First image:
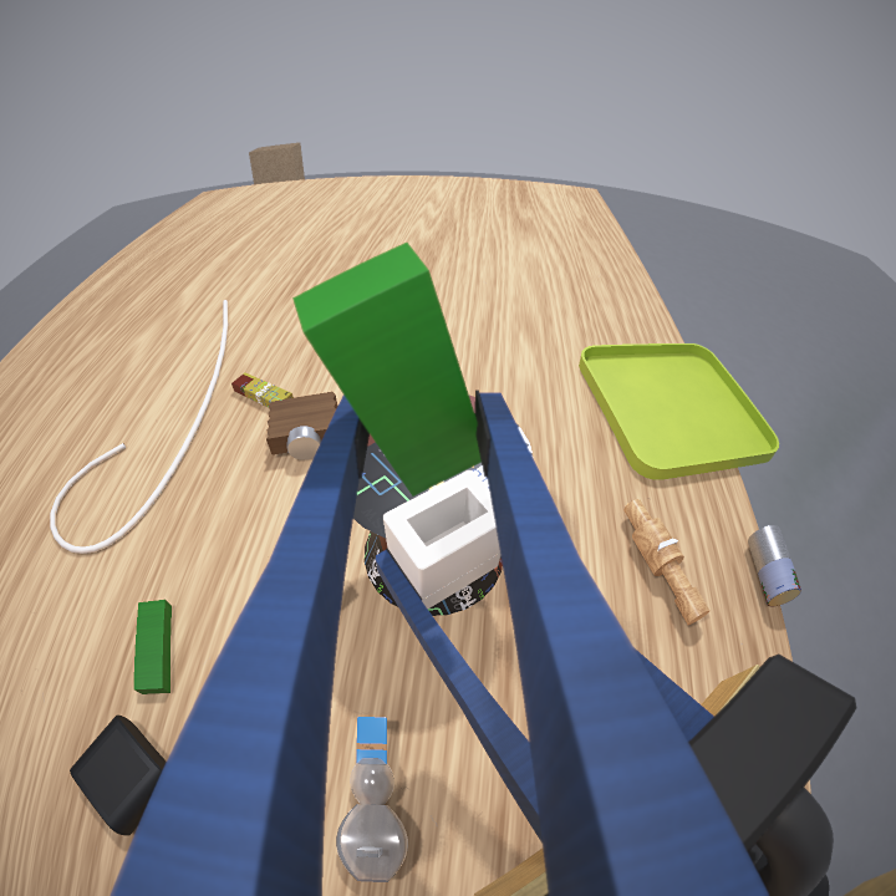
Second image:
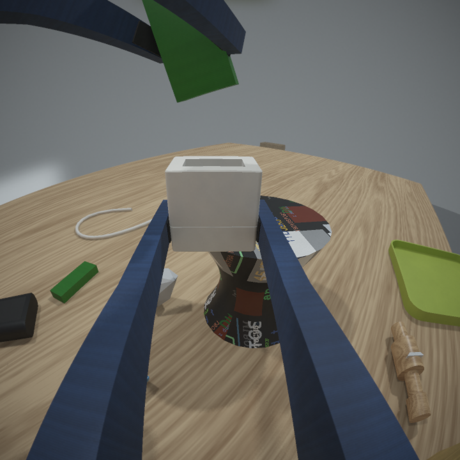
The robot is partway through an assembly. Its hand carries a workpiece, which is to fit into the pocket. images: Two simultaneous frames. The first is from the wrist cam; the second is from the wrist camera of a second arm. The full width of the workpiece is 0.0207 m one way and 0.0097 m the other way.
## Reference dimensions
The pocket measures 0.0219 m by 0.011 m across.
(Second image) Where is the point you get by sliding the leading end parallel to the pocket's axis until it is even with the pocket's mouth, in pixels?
(208, 162)
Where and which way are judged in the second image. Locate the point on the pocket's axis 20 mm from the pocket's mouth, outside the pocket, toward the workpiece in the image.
(214, 107)
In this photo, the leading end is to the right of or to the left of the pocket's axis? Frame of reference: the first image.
Left
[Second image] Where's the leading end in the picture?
(208, 92)
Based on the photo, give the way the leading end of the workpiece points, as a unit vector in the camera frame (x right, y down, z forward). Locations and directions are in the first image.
[0.22, 0.49, 0.84]
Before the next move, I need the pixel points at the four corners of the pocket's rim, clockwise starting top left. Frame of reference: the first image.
(405, 519), (467, 486), (488, 511), (426, 547)
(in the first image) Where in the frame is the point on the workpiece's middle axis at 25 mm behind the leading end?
(415, 405)
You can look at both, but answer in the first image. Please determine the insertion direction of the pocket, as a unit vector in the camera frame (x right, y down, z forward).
[-0.03, 0.66, 0.75]
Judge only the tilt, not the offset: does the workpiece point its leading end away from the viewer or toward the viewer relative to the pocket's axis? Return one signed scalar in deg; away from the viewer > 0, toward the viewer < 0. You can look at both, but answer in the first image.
11
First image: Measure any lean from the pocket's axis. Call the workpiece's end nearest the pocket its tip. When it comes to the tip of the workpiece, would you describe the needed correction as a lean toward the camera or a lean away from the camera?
Toward
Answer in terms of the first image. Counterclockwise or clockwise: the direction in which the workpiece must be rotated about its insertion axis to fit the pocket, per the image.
counterclockwise
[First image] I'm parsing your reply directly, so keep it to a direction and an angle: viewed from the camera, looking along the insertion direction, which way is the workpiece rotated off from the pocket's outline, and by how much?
clockwise 11°
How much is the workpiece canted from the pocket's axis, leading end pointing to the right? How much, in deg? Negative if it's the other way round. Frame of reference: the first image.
14
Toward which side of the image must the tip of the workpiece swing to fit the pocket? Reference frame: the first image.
Left
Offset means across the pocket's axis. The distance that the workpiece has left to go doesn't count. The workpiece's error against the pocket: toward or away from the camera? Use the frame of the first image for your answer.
Toward
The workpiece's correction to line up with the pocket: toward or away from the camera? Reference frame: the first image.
Away
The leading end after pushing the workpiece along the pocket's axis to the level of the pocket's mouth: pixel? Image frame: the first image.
(440, 517)
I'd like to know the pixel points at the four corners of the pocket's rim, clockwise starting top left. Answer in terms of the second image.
(185, 159), (242, 159), (245, 166), (182, 166)
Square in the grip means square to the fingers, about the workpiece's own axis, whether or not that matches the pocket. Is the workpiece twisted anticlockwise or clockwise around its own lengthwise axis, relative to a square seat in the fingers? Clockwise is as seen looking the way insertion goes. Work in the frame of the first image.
Anticlockwise
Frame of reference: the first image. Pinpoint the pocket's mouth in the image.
(447, 515)
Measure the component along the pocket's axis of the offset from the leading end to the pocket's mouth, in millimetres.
25.5
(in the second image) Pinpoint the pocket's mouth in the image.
(213, 162)
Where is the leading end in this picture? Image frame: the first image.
(443, 462)
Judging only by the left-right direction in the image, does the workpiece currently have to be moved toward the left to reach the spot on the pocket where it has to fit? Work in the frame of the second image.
No
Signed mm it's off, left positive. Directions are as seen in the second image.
2.1 mm
